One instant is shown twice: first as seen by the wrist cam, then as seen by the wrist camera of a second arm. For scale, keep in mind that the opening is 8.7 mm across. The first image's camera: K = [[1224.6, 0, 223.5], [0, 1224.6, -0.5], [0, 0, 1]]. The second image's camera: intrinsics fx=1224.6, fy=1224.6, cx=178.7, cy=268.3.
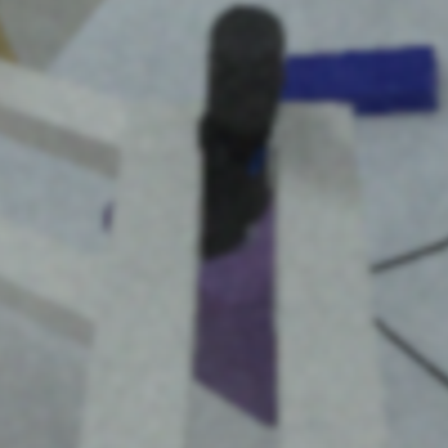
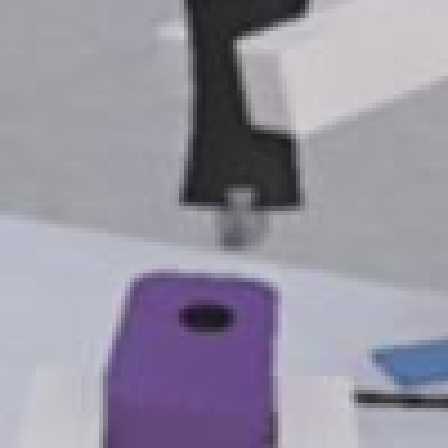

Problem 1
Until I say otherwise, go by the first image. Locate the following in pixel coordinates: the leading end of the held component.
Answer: [231, 237]
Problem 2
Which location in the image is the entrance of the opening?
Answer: [224, 236]
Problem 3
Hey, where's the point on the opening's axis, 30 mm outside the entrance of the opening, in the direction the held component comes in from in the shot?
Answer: [189, 121]
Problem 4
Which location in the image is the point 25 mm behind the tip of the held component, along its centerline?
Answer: [238, 152]
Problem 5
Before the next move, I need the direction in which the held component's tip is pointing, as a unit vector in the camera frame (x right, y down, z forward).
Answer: [-0.04, 0.66, 0.75]
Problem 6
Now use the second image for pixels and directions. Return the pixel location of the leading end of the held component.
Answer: [239, 244]
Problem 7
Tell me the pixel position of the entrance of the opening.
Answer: [207, 317]
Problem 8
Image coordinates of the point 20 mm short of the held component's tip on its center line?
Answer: [243, 112]
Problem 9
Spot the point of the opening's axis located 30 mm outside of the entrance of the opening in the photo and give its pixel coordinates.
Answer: [215, 130]
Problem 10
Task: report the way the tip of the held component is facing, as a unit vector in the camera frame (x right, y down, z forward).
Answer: [-0.01, 0.97, 0.23]
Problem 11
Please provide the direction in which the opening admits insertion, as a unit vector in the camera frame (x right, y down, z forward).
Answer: [-0.03, 0.88, 0.47]
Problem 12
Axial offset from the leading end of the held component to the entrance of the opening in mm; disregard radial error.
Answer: 9.0 mm
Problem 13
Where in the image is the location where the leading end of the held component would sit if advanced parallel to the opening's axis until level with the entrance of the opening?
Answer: [236, 296]
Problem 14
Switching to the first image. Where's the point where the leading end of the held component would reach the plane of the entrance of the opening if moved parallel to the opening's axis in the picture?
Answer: [241, 270]
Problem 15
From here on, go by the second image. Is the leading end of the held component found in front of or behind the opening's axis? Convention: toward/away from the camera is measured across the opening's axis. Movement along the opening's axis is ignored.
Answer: Behind
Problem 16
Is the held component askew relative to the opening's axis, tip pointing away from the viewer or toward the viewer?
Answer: Toward
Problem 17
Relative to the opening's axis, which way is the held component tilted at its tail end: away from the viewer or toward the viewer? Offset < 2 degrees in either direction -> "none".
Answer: Away
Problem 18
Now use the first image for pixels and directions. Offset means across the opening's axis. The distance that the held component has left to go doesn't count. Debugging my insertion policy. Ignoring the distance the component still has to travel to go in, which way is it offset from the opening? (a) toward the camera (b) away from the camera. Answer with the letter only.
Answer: a
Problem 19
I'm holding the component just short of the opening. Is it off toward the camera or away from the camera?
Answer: It's off toward the camera.
